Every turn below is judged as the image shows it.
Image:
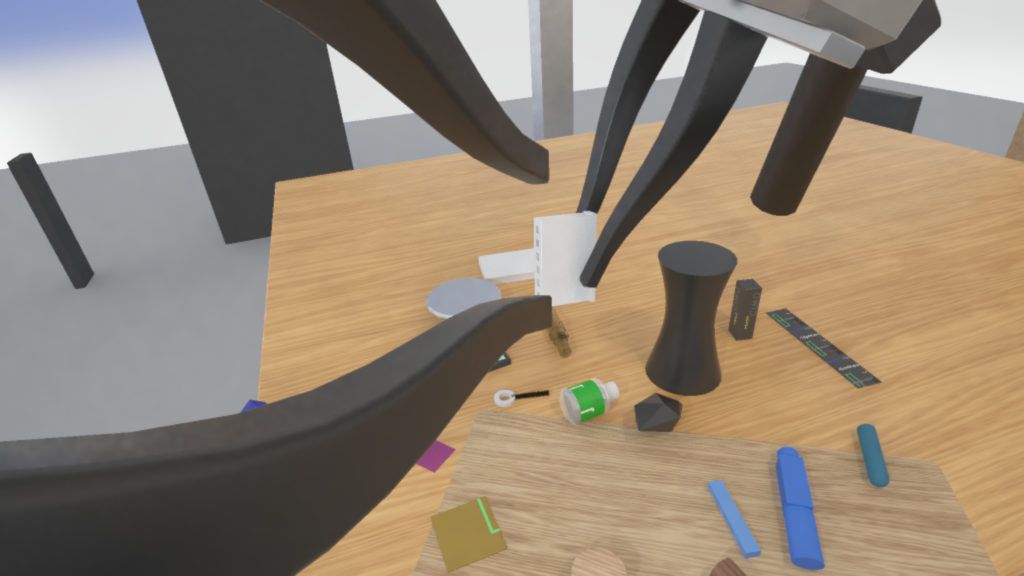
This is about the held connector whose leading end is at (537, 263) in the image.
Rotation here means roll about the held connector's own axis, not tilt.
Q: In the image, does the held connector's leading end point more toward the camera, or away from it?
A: toward

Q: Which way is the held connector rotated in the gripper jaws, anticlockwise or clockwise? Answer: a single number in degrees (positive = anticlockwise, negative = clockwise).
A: 19

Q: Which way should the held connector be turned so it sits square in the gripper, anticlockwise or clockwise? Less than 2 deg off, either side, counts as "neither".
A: clockwise
